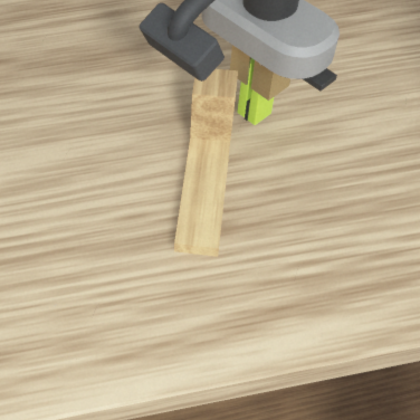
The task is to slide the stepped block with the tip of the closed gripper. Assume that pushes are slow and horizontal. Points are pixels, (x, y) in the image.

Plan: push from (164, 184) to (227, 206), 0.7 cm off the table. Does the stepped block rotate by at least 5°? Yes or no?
Yes
